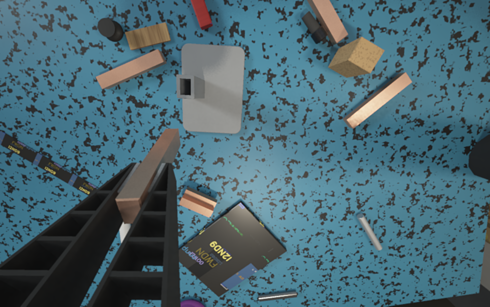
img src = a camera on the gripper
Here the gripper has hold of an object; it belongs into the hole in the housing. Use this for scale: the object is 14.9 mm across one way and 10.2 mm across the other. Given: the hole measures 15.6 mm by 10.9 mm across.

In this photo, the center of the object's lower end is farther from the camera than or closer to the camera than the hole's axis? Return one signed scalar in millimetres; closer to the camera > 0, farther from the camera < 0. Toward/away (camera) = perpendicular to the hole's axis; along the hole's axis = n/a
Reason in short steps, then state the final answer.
Tip at [173, 136], hole at [185, 86]
Gap along the axis ≈ 40.9 mm
Pushed straight in, it lands at [187, 129]
Its miss has a component of 8.4 px farther from the camera
Scale that way ≈ 0.97 px/mm
Offset = 8.4 / 0.97 = 8.7 mm
=> -8.7

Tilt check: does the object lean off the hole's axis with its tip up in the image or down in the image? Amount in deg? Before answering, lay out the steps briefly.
Tip at [173, 136]
50 mm back along its center line: [155, 168]
If it were straight, that would be at [144, 153]
The difference has a component of 18.3 px down in the image
At about 1.63 px/mm, that's 18.3 / 1.63 = 11.2 mm
Its tail end leans asin(11.2 / 50) = 13° that way, so its tip points up in the image
=> 13° up

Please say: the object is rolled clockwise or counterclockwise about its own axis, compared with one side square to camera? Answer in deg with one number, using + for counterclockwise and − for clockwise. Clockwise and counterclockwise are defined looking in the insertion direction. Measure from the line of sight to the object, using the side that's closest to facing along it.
+33

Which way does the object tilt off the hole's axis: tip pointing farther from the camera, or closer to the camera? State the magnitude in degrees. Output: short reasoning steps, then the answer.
Tip at [173, 136]
50 mm back along its center line: [155, 168]
If it were straight, that would be at [144, 153]
The difference has a component of 5.0 px closer to the camera
At about 1.61 px/mm, that's 5.0 / 1.61 = 3.1 mm
Its tail end leans asin(3.1 / 50) = 4° that way, so its tip points farther from the camera
=> 4° farther

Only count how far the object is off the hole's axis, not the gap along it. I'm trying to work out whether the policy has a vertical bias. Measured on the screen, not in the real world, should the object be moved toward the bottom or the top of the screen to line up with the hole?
Top

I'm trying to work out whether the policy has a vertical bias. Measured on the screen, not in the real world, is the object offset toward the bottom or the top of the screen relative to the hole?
Bottom

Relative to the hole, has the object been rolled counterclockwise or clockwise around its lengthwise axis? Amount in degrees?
3° counterclockwise
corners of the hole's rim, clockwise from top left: [179, 78], [190, 78], [191, 95], [180, 94]
